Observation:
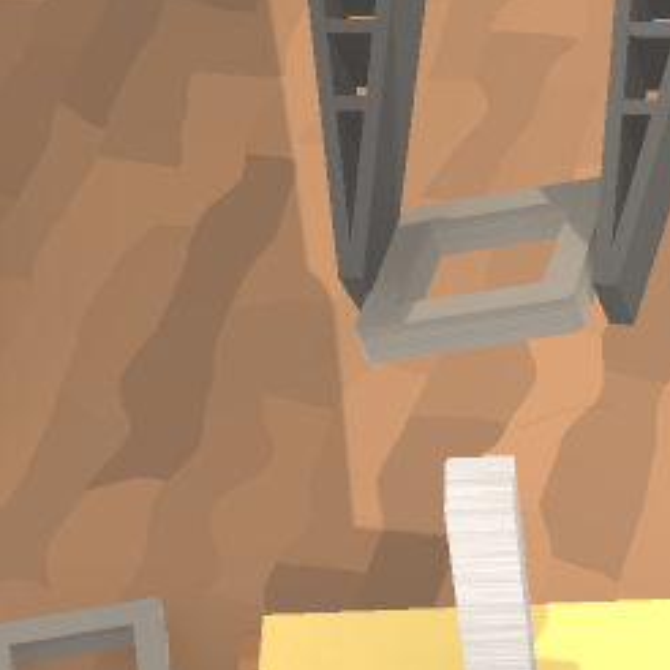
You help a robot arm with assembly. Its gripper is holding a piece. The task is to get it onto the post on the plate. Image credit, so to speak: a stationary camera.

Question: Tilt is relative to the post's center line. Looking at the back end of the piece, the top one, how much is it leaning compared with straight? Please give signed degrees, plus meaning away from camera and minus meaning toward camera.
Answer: +16°

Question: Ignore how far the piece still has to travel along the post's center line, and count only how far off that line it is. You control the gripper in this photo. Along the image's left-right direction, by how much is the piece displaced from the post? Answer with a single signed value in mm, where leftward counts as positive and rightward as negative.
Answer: -5 mm

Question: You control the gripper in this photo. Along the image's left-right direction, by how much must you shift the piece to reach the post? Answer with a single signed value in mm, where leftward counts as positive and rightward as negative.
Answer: +5 mm

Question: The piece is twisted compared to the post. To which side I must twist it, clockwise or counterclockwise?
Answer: Counterclockwise

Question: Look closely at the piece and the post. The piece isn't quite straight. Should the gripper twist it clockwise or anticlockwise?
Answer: anticlockwise

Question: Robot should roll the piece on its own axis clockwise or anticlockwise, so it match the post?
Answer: anticlockwise

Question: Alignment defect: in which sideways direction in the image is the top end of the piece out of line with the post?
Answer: Left
